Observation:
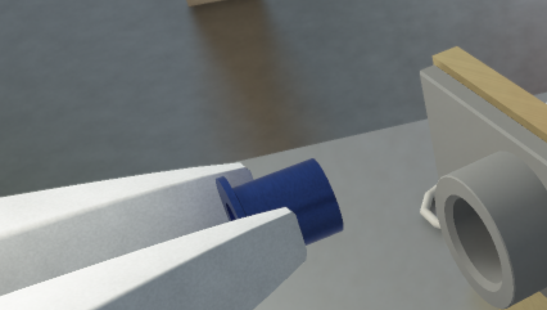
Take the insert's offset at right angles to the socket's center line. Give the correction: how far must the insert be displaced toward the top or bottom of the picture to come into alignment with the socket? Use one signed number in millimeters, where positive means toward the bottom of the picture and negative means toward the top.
+30.4 mm
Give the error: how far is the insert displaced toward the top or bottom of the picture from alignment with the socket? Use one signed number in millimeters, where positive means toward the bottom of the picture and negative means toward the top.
-30.4 mm
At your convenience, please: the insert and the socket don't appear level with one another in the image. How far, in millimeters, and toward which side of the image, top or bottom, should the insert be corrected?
Toward the bottom, 30.4 mm
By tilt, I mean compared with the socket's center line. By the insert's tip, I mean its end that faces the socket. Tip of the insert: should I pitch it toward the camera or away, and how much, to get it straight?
Away, 4°
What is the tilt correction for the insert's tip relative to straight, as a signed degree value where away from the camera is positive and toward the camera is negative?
+4°
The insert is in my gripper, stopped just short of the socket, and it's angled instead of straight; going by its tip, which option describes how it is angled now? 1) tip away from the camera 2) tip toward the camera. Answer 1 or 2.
2
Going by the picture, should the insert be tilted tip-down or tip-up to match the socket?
tip-up
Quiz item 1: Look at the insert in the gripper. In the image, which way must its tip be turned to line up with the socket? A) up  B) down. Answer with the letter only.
A
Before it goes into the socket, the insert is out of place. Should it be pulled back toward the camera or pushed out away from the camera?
Pulled back
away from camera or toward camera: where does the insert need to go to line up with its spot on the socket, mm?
toward camera, 9.3 mm
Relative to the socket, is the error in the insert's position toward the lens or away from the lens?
Away from the lens
